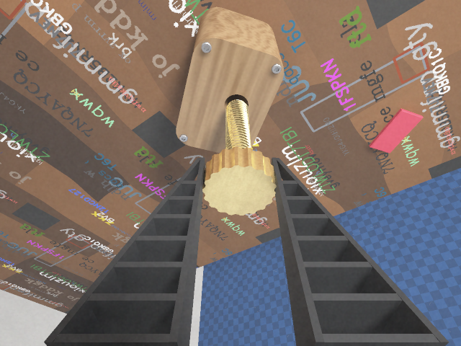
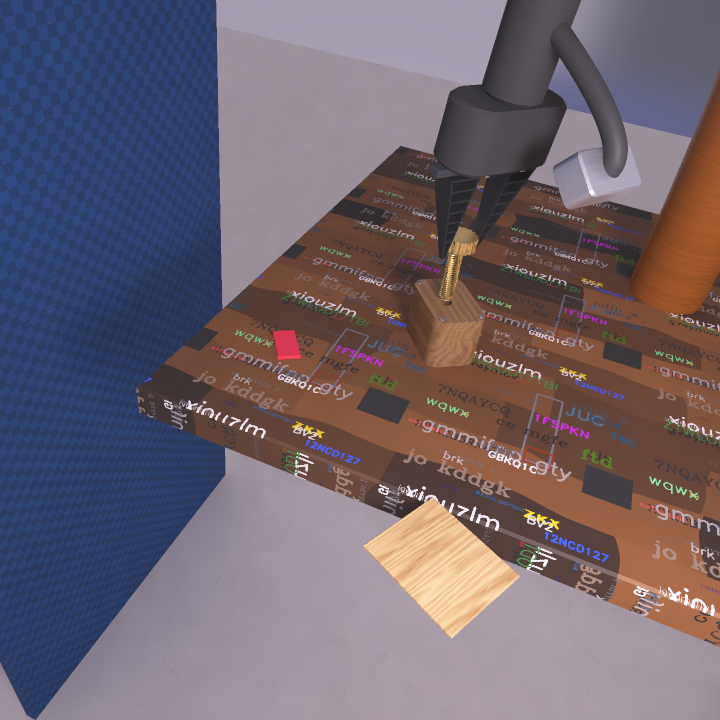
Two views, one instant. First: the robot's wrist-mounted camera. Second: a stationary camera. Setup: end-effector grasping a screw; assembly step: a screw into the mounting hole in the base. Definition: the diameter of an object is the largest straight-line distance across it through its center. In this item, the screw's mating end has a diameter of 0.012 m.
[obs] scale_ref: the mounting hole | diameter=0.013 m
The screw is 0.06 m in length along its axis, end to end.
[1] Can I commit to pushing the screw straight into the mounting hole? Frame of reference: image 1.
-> Yes. It's lined up and straight, so push it straight in.
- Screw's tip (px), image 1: (237, 108)
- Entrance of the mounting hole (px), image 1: (236, 105)
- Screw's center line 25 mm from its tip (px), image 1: (237, 137)
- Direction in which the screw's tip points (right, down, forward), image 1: [0.00, -0.69, 0.73]
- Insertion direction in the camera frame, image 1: [0.00, -0.69, 0.72]
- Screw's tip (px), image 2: (445, 297)
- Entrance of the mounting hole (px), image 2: (444, 301)
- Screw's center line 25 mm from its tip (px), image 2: (451, 272)
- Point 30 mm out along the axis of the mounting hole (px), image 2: (452, 271)
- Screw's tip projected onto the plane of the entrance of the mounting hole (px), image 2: (444, 301)
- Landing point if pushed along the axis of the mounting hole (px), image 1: (236, 104)
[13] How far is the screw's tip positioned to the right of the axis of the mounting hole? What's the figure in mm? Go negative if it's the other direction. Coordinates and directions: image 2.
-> -0.1
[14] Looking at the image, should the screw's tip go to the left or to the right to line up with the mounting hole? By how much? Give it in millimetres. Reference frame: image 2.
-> 0.1 mm right
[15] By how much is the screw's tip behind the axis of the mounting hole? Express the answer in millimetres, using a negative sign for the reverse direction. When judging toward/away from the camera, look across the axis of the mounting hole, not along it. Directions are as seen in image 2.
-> -0.3
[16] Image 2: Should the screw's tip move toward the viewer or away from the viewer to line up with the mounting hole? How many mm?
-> 0.3 mm away
